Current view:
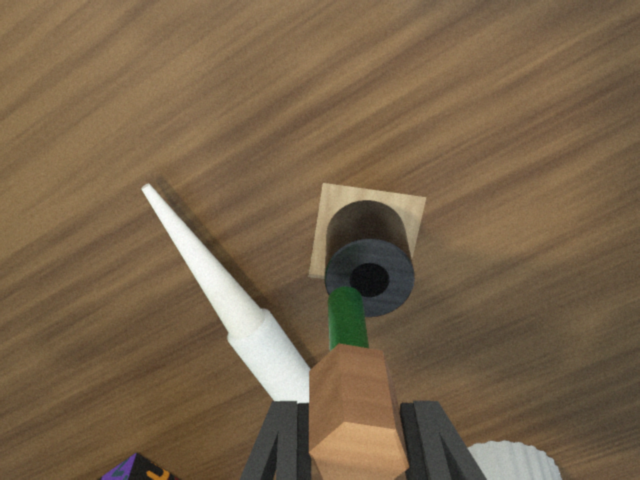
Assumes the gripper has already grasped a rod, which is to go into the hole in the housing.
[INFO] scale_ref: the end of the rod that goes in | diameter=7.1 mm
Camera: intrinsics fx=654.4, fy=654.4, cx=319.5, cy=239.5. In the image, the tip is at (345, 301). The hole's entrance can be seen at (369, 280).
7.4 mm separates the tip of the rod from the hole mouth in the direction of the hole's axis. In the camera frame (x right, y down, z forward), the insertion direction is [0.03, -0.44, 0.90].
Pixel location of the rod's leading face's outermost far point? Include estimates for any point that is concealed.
(345, 316)
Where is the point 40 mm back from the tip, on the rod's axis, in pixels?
(358, 442)
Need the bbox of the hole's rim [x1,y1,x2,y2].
[349, 262, 389, 297]
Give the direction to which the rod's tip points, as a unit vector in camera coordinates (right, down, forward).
[-0.01, -0.44, 0.90]
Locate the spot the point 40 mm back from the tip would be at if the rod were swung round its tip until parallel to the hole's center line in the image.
(347, 444)
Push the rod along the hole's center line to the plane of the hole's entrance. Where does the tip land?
(344, 283)
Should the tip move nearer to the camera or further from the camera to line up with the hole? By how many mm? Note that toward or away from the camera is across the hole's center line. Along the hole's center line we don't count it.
0 mm
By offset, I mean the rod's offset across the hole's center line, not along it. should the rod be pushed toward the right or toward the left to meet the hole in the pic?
toward the right
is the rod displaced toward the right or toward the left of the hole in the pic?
toward the left
